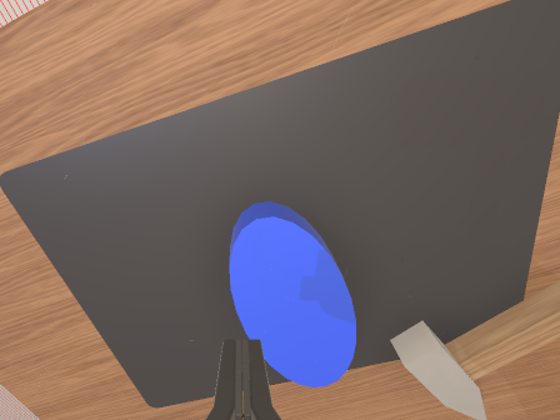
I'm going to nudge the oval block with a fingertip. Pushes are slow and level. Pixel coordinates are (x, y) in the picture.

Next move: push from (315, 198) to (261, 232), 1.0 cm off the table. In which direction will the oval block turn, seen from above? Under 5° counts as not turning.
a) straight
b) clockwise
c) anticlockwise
c
